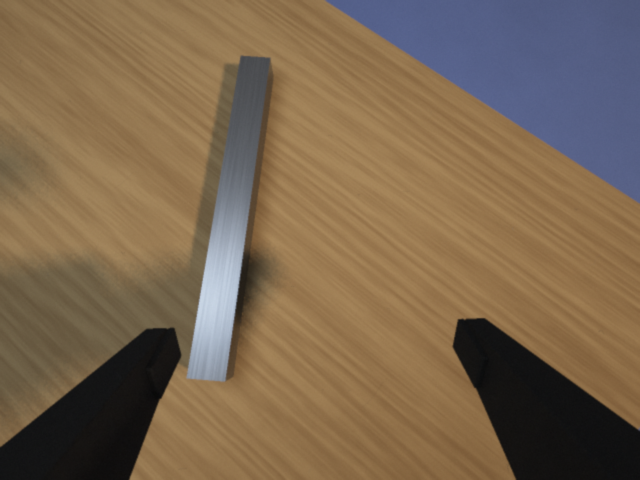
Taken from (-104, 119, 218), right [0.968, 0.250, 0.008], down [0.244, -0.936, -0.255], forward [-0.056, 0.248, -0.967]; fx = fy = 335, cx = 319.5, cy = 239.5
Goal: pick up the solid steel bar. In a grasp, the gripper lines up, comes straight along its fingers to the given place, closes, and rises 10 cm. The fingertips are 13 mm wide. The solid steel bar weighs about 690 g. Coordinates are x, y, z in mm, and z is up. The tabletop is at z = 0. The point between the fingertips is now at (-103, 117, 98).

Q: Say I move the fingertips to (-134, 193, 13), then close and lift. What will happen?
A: A finger hits the solid steel bar on the way in.

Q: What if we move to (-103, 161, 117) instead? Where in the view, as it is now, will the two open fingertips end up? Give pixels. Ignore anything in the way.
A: (203, 203) and (499, 196)

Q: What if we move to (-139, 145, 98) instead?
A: (115, 238) and (372, 231)

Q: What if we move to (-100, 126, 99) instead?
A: (195, 316) and (467, 308)

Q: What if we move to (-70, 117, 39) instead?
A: (287, 354) and (473, 348)

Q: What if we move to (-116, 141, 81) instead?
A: (187, 272) and (417, 265)

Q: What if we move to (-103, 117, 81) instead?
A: (195, 338) and (438, 330)

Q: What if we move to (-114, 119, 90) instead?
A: (162, 326) and (418, 318)
